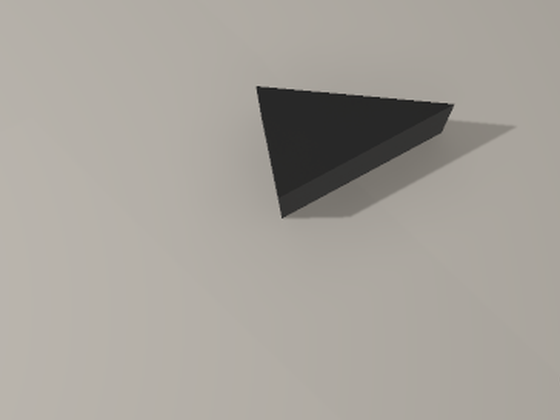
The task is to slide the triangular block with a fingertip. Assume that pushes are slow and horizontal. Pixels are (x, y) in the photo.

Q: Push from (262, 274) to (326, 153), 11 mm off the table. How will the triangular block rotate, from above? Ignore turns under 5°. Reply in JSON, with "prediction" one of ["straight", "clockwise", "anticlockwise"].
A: {"prediction": "clockwise"}
